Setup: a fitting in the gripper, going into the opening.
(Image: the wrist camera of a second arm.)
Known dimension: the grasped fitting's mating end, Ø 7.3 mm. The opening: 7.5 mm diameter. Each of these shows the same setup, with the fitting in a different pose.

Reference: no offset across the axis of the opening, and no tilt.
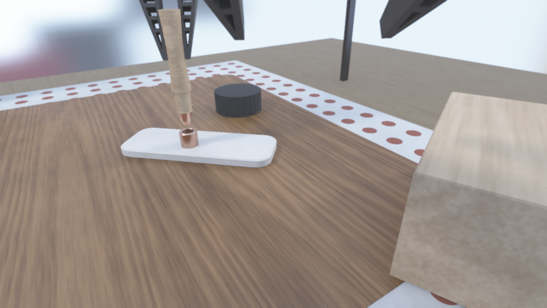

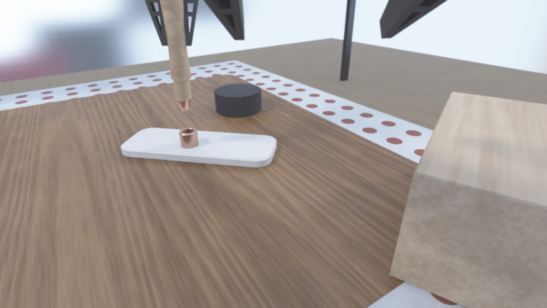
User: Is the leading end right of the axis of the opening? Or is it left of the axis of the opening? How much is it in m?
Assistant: right, 0.0003 m
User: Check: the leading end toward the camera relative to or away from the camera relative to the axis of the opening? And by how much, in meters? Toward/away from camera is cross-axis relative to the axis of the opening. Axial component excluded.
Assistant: toward, 0.0016 m
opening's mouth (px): (187, 130)
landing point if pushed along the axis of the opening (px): (188, 131)

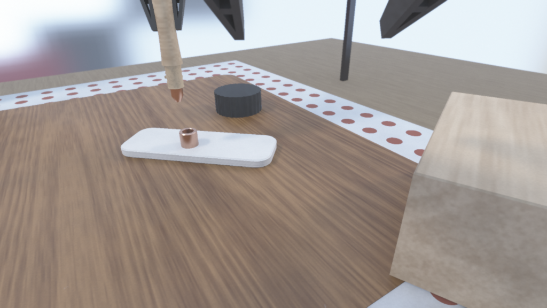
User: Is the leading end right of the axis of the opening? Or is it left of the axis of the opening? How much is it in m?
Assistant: left, 0.0029 m
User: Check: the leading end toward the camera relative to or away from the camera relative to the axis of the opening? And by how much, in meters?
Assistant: toward, 0.0026 m
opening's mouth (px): (187, 130)
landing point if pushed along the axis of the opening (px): (183, 133)

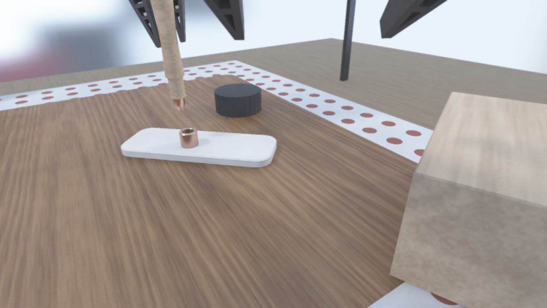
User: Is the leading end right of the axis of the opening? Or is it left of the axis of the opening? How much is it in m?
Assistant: left, 0.0024 m
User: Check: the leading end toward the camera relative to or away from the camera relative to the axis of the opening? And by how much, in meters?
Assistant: away, 0.0073 m
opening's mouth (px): (187, 130)
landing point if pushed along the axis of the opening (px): (183, 127)

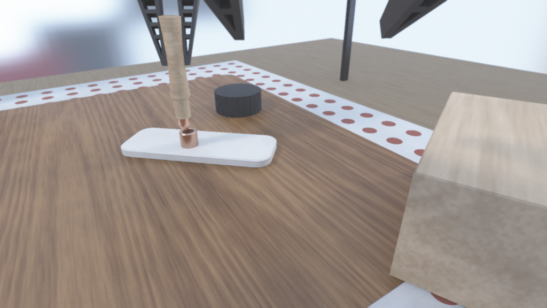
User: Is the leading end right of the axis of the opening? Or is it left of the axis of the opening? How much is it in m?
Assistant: left, 0.0016 m
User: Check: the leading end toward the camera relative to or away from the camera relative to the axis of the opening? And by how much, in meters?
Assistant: toward, 0.0004 m
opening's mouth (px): (187, 130)
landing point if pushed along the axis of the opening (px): (185, 131)

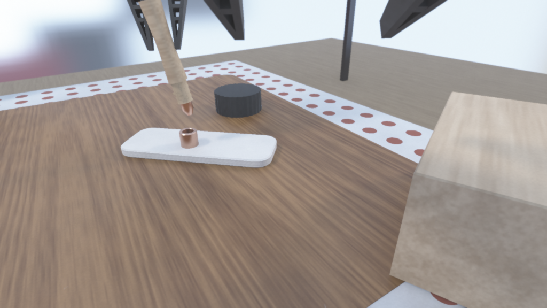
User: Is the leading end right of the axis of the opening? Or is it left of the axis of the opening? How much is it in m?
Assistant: right, 0.0029 m
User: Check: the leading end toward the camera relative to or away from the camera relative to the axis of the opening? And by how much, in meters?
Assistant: away, 0.0003 m
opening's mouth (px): (187, 130)
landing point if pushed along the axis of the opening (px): (192, 130)

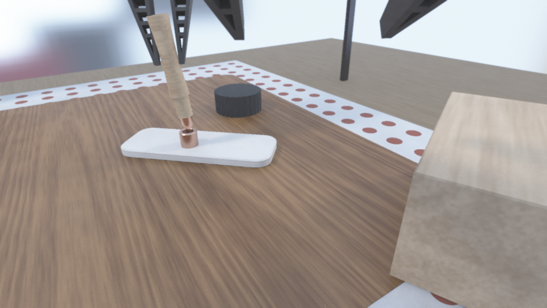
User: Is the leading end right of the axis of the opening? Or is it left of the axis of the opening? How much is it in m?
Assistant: right, 0.0011 m
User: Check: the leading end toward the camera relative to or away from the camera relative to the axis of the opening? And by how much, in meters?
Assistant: toward, 0.0027 m
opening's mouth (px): (187, 130)
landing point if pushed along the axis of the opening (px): (189, 132)

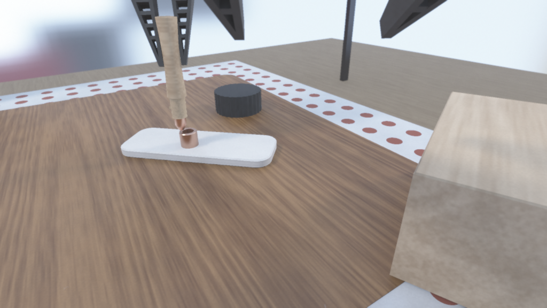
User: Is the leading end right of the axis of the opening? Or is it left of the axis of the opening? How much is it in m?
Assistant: left, 0.0038 m
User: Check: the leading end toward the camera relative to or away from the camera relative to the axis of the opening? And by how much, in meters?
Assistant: away, 0.0012 m
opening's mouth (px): (187, 130)
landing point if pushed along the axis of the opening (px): (181, 131)
